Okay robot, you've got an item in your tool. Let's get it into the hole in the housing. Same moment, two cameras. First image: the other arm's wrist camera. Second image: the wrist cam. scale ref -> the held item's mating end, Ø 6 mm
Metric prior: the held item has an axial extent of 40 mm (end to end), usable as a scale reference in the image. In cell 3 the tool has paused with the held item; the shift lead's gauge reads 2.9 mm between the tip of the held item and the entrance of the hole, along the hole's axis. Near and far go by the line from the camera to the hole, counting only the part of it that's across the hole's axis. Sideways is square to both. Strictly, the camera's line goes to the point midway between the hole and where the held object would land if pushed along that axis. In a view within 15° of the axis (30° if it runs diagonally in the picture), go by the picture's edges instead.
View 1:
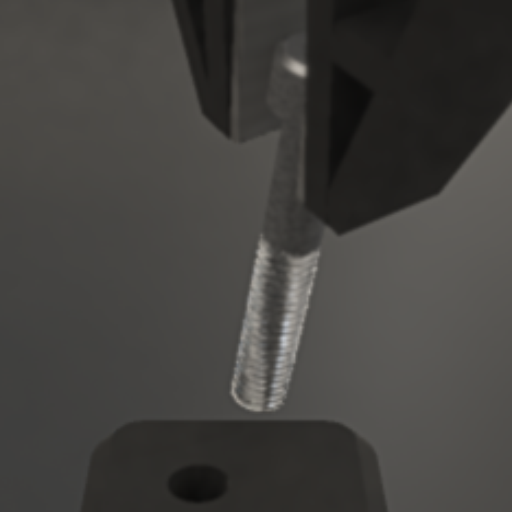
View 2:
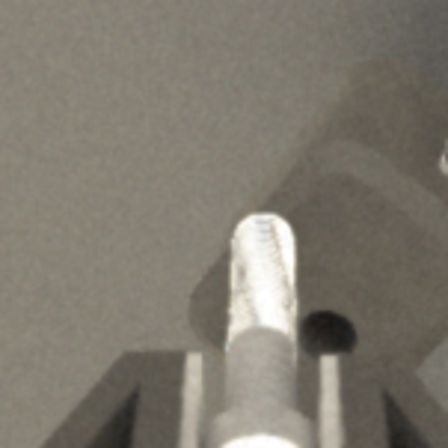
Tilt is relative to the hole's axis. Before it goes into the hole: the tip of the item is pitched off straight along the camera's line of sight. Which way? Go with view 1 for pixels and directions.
Away from the lens
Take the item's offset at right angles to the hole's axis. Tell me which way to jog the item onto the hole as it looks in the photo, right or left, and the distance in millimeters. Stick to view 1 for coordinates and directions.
Left, 6.2 millimeters
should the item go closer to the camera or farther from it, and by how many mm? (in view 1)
closer to the camera, 11.7 mm
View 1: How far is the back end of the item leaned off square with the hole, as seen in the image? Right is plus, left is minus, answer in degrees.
8°
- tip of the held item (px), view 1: x=258, y=394
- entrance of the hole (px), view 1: x=198, y=483
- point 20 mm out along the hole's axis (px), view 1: x=195, y=304
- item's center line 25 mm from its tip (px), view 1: x=298, y=202
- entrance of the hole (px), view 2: x=327, y=337
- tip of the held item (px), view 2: x=263, y=239
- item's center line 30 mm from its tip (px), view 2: x=261, y=415
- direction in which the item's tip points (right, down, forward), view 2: [-0.01, -0.35, 0.94]
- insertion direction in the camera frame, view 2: [0.23, -0.34, 0.91]
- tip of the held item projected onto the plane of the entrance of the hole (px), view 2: x=270, y=226
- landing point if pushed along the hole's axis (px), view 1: x=257, y=417
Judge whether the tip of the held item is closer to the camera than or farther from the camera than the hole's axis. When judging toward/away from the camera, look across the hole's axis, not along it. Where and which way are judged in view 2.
closer
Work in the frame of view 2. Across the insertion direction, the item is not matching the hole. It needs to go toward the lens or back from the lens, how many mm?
Back from the lens, 8.8 mm.
